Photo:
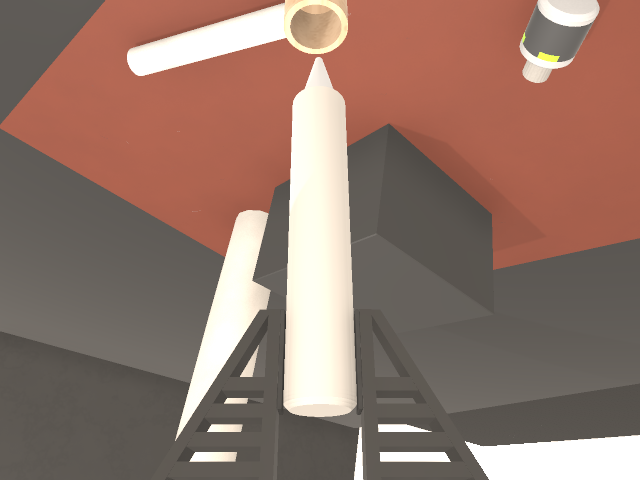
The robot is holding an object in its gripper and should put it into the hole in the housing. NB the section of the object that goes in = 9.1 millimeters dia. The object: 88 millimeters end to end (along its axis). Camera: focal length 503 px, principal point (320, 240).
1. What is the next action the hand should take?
It's lined up and straight, so guide it straight in.
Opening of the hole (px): (315, 27)
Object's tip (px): (318, 59)
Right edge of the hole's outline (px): (341, 27)
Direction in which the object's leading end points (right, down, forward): [0.00, -0.87, 0.50]
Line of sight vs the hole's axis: 37 deg
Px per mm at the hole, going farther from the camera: 3.2
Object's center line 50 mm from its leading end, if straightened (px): (318, 224)
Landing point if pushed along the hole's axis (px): (318, 30)
